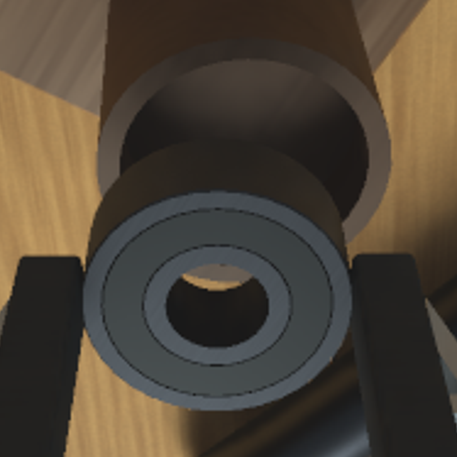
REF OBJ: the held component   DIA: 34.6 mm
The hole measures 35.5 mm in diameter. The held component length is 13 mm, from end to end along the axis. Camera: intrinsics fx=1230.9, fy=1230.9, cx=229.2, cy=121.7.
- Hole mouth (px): [244, 168]
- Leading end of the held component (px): [217, 249]
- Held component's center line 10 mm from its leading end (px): [217, 293]
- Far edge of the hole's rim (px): [251, 265]
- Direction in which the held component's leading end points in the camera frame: [-0.01, -0.47, 0.88]
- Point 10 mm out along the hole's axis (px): [248, 210]
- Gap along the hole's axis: 12.4 mm
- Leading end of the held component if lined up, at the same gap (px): [249, 220]
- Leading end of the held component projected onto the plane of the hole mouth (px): [213, 196]

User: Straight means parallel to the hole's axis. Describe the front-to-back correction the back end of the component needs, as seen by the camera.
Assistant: Leaning away from the camera

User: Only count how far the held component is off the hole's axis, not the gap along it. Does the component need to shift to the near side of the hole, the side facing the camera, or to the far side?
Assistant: near

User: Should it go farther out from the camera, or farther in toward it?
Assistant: Farther in toward the camera, 4.5 mm.

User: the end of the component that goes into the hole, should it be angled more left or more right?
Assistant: left

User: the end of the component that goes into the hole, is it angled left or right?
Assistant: right
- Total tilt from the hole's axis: 5 degrees
